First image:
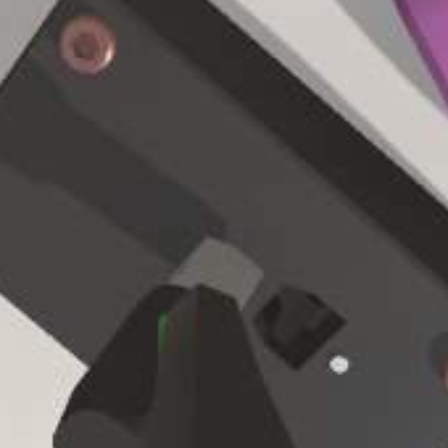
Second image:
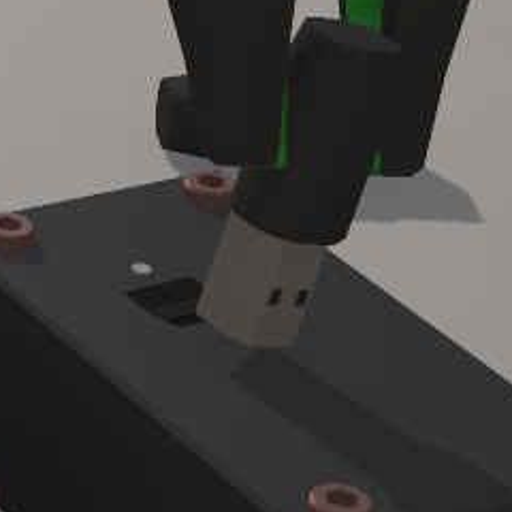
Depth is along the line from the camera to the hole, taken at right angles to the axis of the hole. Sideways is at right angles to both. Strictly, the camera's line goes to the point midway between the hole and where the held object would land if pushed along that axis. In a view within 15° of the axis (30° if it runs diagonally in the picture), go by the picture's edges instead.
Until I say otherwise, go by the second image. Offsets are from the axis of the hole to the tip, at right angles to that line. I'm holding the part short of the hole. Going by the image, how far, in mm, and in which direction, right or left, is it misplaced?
6.9 mm, right
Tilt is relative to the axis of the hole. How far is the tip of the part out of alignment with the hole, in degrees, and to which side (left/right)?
10 degrees, left
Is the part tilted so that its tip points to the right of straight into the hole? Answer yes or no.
no
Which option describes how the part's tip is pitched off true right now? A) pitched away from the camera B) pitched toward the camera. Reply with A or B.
B
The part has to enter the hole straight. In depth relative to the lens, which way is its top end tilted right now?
Away from the lens
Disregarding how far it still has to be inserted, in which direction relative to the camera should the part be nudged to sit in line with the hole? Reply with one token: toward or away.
away
